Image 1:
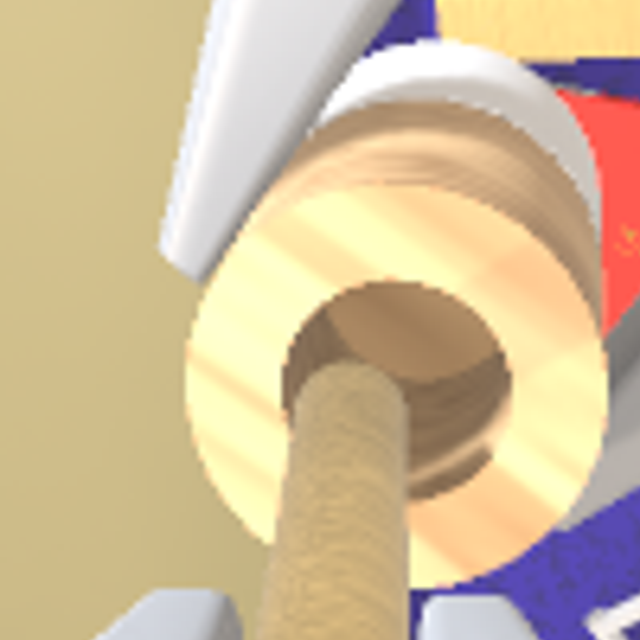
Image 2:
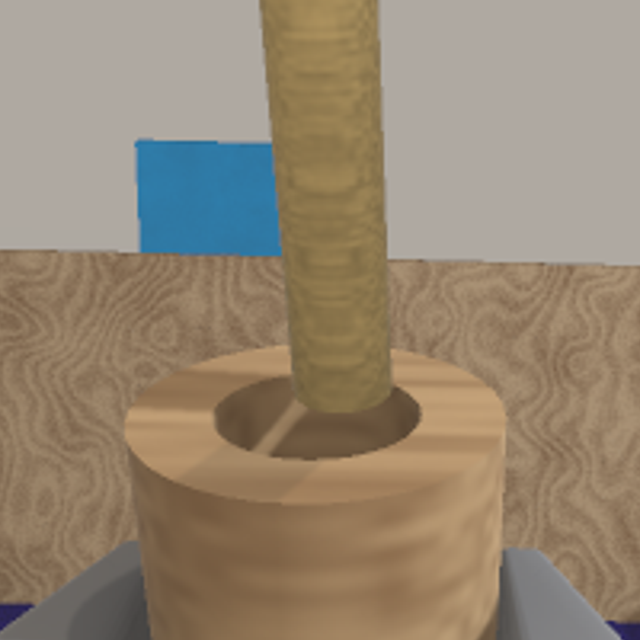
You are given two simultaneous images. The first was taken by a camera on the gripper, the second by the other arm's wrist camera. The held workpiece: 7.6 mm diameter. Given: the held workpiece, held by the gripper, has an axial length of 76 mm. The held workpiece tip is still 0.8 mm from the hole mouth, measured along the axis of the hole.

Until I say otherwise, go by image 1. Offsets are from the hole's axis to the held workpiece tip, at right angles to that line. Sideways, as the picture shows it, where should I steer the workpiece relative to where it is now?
Further right
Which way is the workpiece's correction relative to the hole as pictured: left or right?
Right
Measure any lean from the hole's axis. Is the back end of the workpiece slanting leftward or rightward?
It slants rightward.
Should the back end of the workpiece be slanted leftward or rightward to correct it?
It should be slanted leftward.
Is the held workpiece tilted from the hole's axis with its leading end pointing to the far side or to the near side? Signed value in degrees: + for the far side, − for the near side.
4
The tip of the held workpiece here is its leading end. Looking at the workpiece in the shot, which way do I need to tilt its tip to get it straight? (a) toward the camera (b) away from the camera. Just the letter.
a
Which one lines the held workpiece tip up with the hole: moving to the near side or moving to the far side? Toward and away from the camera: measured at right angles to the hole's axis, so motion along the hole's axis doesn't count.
Near side
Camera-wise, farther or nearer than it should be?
Farther
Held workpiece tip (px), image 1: [350, 416]
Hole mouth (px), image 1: [396, 393]
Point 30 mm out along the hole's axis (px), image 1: [361, 547]
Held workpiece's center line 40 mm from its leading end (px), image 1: [336, 599]
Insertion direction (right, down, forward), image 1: [0.00, -0.39, 0.92]
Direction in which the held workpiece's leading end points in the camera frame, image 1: [-0.07, -0.33, 0.94]
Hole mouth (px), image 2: [317, 413]
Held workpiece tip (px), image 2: [343, 388]
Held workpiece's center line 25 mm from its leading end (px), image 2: [322, 49]
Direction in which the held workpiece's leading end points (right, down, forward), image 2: [0.00, 0.81, 0.59]
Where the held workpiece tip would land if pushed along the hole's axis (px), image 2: [343, 397]
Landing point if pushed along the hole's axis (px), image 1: [351, 413]
